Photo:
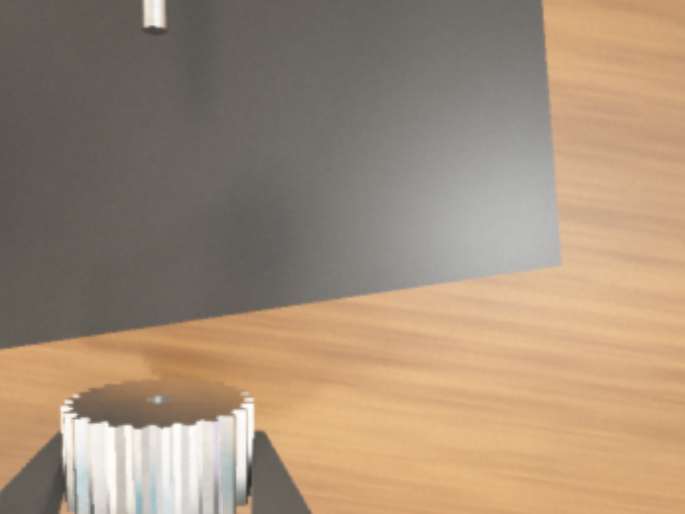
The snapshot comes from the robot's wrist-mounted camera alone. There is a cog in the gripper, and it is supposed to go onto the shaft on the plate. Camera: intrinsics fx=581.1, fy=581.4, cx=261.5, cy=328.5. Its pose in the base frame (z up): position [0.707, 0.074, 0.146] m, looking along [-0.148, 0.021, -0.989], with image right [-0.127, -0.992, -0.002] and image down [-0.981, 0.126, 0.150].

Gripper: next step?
It's lined up and straight, so guide it straight on.
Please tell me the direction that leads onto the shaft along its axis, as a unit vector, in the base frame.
[0.99, -0.14, 0.00]
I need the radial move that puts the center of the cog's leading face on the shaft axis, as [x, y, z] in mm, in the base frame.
[0.0, 0.0, 0.0]
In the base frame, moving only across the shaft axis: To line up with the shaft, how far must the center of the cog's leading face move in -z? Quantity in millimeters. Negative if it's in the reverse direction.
0
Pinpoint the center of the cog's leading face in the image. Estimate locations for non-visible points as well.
(160, 399)
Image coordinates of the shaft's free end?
(155, 30)
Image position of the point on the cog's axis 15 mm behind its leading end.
(161, 459)
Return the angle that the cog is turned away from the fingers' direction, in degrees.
54
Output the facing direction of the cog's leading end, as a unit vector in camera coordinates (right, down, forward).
[0.01, -0.99, -0.15]
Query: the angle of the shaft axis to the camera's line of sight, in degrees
72
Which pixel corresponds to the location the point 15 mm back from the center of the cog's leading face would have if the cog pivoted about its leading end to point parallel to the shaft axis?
(160, 459)
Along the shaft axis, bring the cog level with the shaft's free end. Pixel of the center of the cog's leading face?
(155, 30)
